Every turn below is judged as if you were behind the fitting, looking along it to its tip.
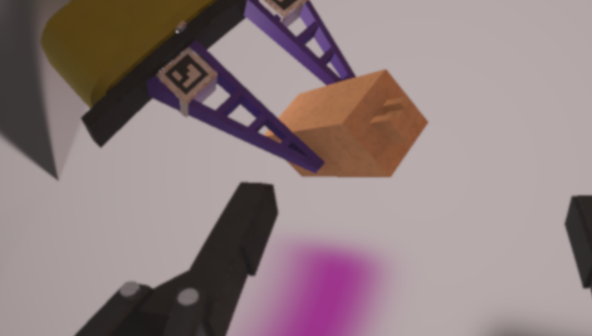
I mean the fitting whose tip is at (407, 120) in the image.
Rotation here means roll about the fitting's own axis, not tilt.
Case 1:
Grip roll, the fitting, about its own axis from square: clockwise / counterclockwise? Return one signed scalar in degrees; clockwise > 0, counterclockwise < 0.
4
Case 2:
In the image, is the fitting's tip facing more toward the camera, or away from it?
Toward
